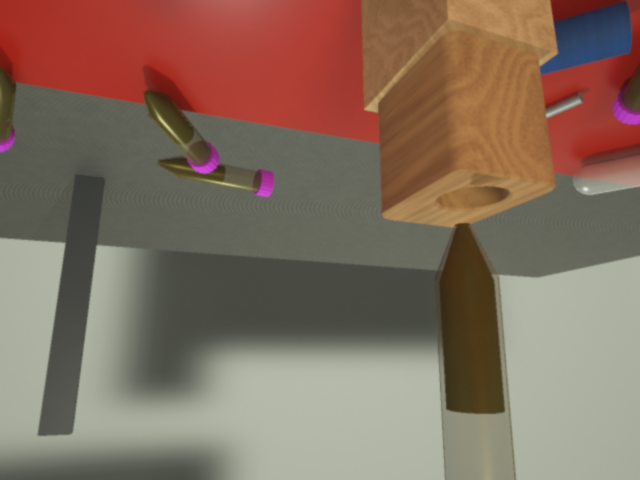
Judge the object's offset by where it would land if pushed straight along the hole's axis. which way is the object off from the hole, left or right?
left
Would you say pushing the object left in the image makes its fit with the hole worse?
Yes
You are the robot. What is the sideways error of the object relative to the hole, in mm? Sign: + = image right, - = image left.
-3.2 mm
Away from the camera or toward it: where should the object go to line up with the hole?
Away from it
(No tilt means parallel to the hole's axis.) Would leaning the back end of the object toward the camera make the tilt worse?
No
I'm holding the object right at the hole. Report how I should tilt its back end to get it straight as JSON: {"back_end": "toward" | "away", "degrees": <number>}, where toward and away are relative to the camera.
{"back_end": "toward", "degrees": 2}
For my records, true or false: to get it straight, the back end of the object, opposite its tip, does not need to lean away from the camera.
True
